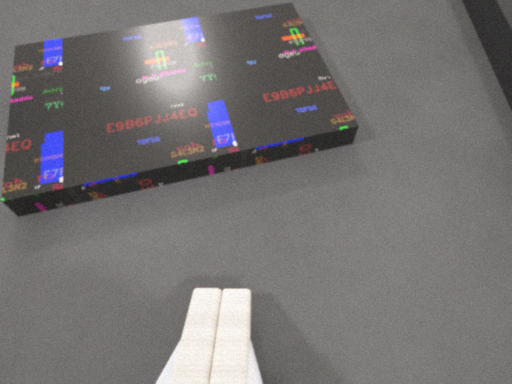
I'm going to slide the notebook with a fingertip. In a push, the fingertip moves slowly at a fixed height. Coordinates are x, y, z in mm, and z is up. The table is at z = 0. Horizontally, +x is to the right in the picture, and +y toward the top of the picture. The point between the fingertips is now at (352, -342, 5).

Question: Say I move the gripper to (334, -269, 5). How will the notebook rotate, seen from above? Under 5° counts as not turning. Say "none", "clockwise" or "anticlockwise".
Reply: none

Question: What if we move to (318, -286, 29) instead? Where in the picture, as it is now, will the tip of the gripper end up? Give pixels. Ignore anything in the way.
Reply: (123, 109)

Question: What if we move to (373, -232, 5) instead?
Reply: (279, 61)

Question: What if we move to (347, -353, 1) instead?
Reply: (204, 341)

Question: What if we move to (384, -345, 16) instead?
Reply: (336, 300)
